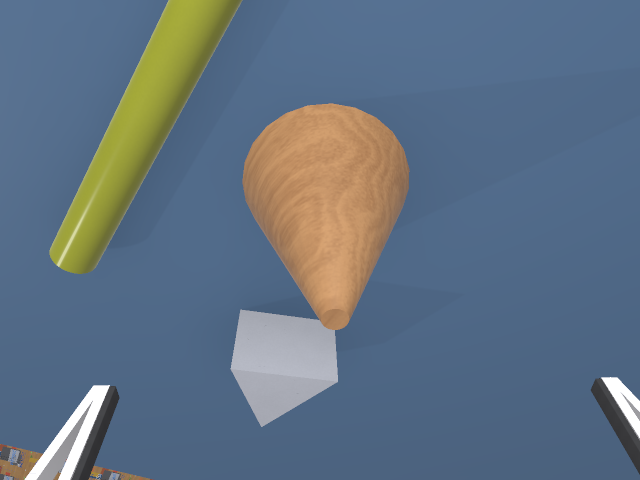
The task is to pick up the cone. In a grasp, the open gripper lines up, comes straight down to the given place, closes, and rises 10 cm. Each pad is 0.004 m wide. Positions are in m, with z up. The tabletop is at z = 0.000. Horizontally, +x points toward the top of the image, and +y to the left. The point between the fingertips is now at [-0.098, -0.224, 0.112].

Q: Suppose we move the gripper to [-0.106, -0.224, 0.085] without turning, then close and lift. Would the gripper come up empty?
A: Yes

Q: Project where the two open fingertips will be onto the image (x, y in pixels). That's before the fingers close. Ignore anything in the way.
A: [158, 332] and [541, 327]

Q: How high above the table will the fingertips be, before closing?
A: 0.085 m
